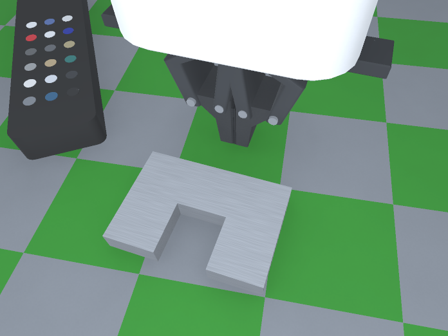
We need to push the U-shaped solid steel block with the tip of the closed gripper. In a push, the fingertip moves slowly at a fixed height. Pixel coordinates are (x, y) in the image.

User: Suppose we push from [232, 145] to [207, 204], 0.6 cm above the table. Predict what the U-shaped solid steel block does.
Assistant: It slides along with almost no turn.
